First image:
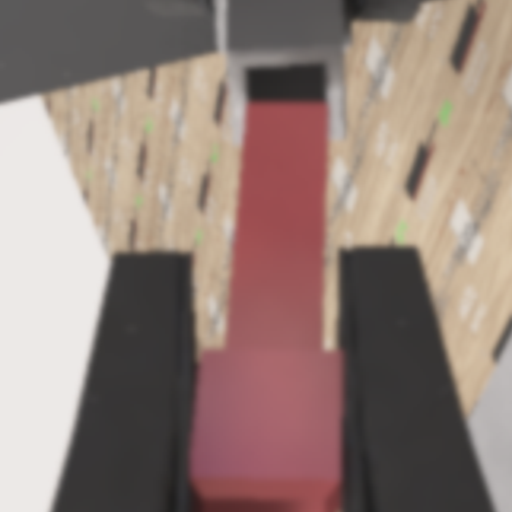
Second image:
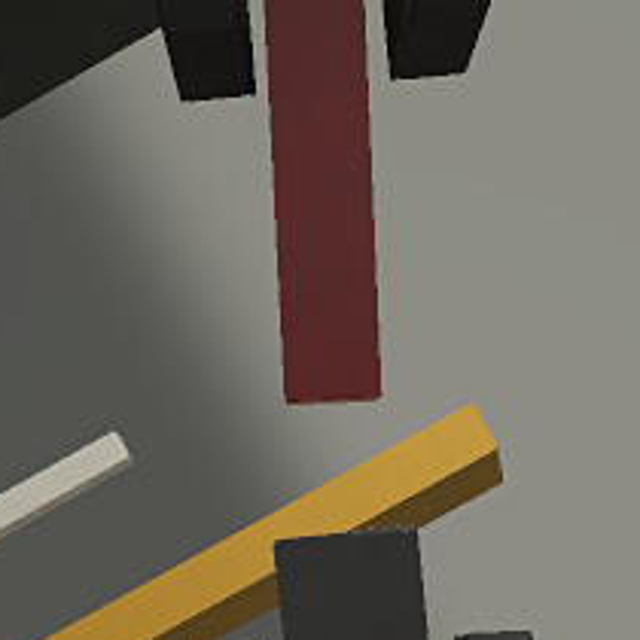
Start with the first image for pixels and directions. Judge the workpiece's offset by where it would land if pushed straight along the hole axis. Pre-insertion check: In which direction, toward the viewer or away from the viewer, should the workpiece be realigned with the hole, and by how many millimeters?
Away from the viewer, 3.5 mm
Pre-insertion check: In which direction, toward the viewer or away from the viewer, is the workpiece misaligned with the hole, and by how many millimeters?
Toward the viewer, 3.5 mm
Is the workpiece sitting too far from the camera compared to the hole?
No
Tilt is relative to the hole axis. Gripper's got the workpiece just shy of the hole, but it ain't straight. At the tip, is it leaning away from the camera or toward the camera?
Away
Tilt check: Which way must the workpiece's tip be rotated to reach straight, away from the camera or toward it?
The tip must be rotated 2° toward the camera.
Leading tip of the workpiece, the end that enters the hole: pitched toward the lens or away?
Away
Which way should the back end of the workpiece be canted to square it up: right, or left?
It should be canted right.
